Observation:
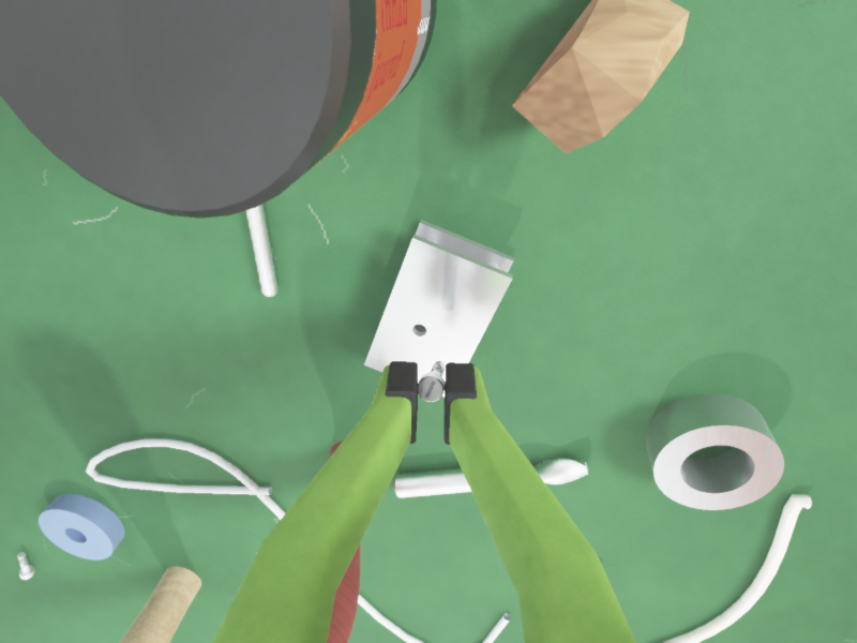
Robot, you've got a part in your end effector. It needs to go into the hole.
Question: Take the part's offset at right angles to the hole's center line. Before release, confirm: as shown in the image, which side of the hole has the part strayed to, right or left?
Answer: Right
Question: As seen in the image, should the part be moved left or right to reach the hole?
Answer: Left
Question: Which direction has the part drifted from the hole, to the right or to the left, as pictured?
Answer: It has drifted to the right.
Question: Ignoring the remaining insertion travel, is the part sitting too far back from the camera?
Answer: Yes.
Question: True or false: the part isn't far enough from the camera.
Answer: False
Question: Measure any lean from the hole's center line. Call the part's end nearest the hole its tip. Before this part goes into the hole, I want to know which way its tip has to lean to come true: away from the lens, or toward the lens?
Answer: Toward the lens
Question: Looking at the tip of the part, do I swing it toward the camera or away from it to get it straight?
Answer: Toward
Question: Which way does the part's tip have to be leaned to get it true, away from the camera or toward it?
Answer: Toward
